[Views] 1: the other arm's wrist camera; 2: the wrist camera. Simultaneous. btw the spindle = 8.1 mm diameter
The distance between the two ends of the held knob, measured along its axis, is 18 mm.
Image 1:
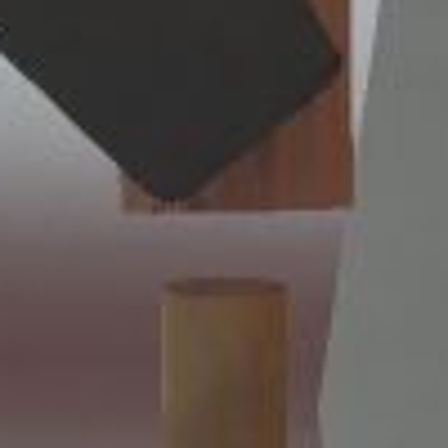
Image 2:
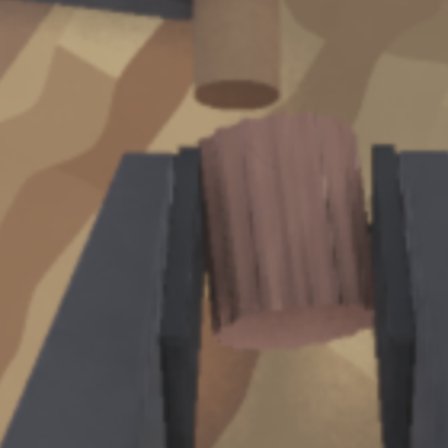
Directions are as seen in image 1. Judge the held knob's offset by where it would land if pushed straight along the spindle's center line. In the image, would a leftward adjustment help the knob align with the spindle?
Yes
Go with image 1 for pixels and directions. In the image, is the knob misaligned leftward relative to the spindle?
No
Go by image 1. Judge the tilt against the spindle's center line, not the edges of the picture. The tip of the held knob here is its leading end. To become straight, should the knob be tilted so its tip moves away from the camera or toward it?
It should be tilted so its tip moves away from the camera.
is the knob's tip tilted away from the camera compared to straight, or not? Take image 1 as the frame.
no
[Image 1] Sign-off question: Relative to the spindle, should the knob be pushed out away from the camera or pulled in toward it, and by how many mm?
In toward the camera, 3 mm
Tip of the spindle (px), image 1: [224, 287]
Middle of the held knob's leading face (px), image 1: [237, 210]
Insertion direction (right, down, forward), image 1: [0.00, 0.96, 0.27]
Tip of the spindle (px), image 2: [236, 95]
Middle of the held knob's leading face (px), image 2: [274, 143]
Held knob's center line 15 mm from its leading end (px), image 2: [294, 300]
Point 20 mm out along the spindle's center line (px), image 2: [235, 306]
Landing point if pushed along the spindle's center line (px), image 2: [274, 98]
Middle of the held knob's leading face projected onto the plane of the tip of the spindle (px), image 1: [237, 278]
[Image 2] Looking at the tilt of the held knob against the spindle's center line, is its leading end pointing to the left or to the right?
Left
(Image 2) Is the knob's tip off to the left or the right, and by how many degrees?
The left, 7°
